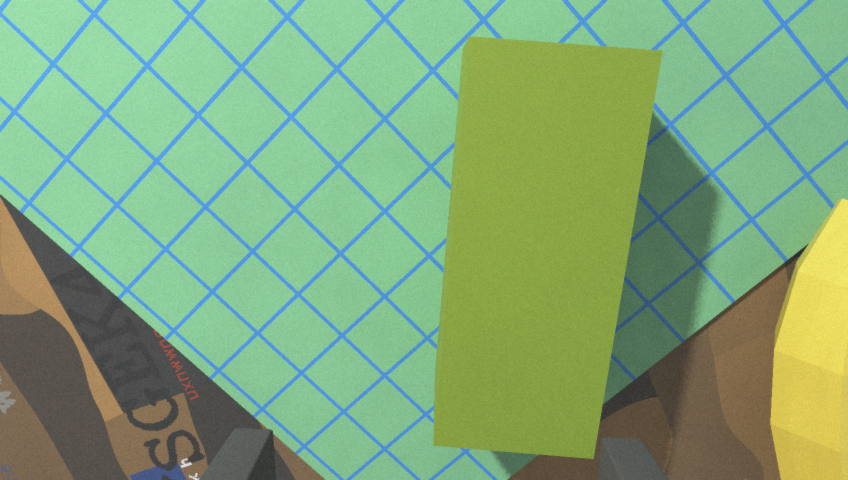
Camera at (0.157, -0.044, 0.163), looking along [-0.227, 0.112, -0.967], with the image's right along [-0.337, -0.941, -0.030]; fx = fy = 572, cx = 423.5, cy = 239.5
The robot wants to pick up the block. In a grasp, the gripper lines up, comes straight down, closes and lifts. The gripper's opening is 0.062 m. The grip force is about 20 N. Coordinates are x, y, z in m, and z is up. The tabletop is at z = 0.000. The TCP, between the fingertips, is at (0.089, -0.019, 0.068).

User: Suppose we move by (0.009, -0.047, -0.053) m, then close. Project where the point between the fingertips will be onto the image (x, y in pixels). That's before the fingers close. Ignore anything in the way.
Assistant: (591, 275)

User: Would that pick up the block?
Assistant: No.

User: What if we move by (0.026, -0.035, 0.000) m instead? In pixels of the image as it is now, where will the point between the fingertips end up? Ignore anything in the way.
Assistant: (575, 303)
